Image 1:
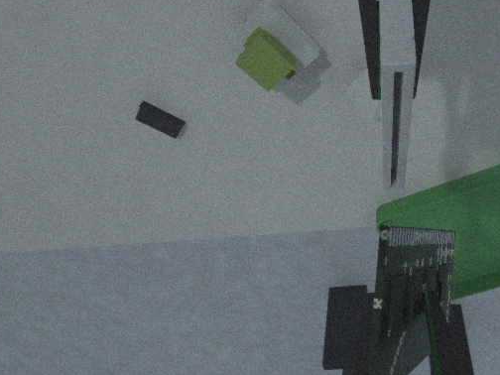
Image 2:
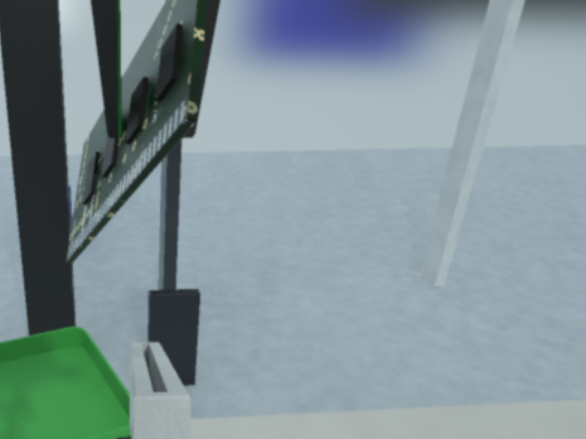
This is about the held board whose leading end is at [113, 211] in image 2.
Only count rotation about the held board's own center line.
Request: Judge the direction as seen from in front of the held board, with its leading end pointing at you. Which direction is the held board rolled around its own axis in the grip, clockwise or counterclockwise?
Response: Clockwise

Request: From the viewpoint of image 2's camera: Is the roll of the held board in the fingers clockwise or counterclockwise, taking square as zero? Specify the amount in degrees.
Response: 21° clockwise

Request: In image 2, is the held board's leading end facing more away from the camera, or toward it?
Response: Toward

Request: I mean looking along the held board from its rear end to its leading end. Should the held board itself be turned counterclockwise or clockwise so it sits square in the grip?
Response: Clockwise
